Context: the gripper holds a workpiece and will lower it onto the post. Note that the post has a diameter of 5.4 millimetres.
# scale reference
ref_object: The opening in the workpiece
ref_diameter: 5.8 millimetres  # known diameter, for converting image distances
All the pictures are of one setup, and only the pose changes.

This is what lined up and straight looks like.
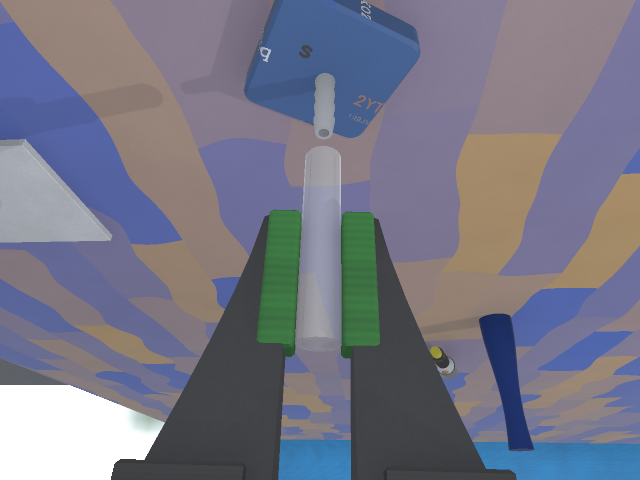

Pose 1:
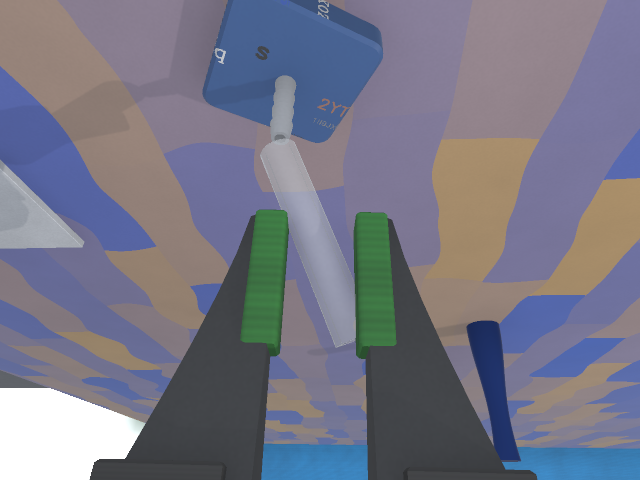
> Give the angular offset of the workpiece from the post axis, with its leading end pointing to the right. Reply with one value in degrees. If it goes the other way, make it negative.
-25
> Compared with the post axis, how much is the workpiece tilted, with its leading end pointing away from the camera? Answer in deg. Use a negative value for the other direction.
-10
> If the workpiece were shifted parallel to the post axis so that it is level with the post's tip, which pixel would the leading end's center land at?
(279, 134)
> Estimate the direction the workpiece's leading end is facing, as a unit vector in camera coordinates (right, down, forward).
[-0.37, -0.88, 0.29]

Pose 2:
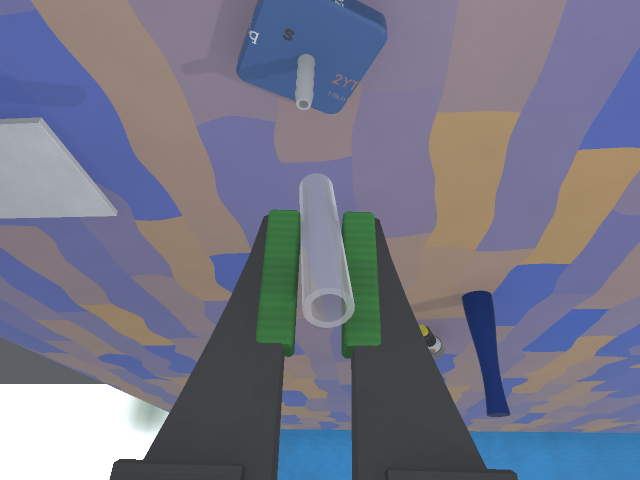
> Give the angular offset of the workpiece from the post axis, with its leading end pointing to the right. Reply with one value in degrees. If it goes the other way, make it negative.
-3
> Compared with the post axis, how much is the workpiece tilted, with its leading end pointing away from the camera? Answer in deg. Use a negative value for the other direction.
26
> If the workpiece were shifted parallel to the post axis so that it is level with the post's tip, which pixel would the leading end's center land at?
(319, 105)
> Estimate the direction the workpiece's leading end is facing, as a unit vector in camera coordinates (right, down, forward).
[-0.05, -0.53, 0.85]

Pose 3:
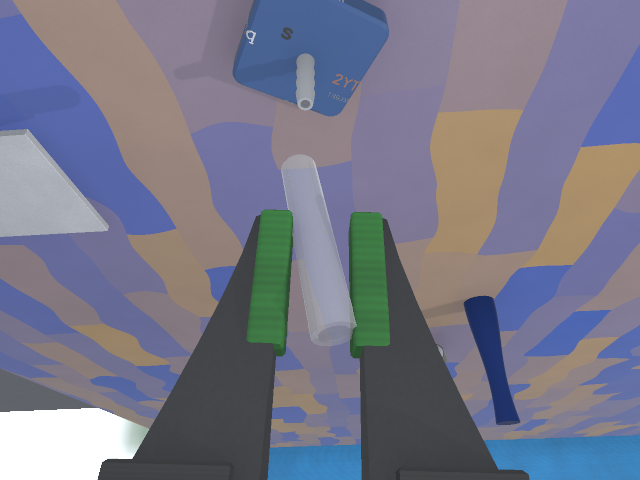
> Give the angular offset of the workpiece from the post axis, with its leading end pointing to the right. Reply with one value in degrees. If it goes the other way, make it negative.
-9
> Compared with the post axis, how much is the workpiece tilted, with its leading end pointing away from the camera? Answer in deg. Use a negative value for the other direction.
7
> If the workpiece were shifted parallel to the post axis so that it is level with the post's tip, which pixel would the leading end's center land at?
(299, 101)
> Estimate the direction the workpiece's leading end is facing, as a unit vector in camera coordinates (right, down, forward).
[-0.17, -0.75, 0.64]
